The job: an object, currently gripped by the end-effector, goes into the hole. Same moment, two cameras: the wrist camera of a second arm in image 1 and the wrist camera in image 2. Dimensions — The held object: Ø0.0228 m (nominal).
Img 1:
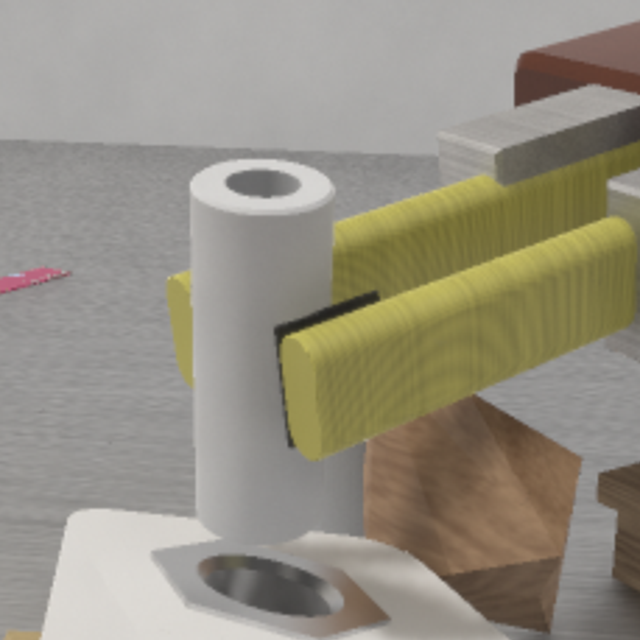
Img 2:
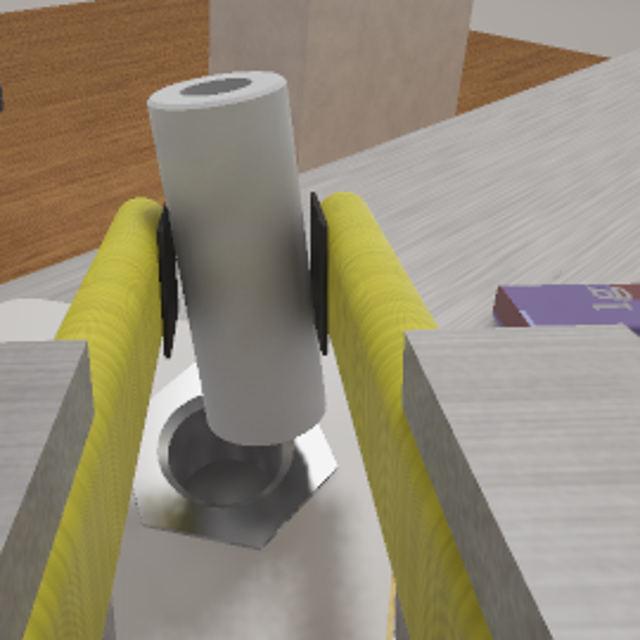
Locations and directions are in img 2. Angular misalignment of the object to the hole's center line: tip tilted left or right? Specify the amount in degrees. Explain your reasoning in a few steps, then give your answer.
Tip at (266, 408)
50 mm back along its center line: (226, 156)
If it were straight, that would be at (265, 206)
The difference has a component of 35.7 px left
At about 6.35 px/mm, that's 35.7 / 6.35 = 5.6 mm
Its back end leans asin(5.6 / 50) = 6° that way, so its tip points right
=> right, 6°
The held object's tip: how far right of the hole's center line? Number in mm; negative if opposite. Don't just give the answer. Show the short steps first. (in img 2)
Tip at (266, 408), hole at (225, 445)
Gap along the axis ≈ 11.3 mm
Pushed straight in, it lands at (266, 443)
Its miss has a component of 41.6 px right
Scale that way ≈ 5.03 px/mm
Offset = 41.6 / 5.03 = 8.3 mm
=> +8.3
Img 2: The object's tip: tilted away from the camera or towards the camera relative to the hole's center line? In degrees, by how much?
towards, 21°
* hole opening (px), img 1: (271, 584)
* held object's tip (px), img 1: (259, 508)
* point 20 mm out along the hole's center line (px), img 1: (298, 480)
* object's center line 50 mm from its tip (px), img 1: (262, 252)
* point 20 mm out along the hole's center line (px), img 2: (220, 382)
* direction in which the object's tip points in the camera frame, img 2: [0.15, 0.92, 0.37]
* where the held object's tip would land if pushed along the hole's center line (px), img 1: (244, 566)
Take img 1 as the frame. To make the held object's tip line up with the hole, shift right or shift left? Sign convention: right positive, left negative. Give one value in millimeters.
+5.5
